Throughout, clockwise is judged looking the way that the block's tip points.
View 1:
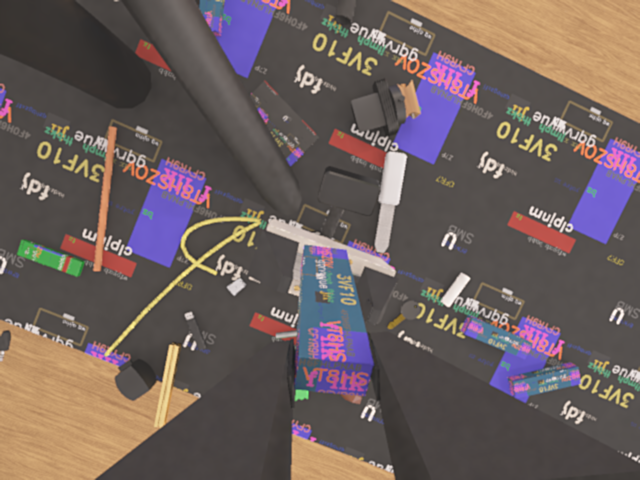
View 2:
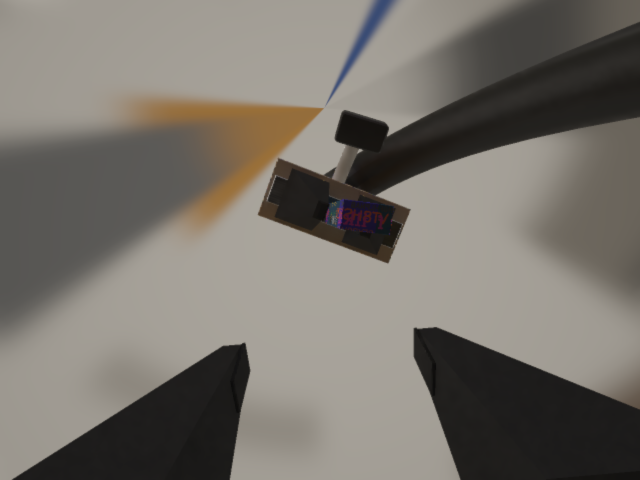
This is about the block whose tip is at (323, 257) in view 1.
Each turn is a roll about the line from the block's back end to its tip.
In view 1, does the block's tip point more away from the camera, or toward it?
away

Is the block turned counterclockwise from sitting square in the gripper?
no
